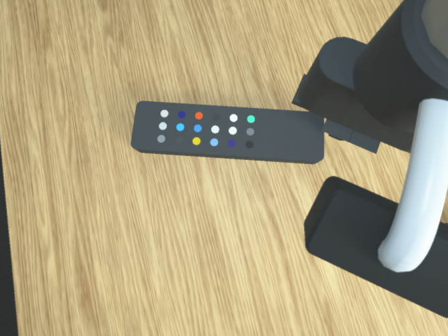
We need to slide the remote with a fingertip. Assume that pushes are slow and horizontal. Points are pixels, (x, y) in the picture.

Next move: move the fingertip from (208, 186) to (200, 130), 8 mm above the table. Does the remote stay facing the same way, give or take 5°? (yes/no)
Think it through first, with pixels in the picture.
In the picture, it goes mostly up.
The center of mass is at (228, 132).
The push's line passes left of the center of mass.
Pushing up, left of the center of mass, turns it clockwise.
Answer: no
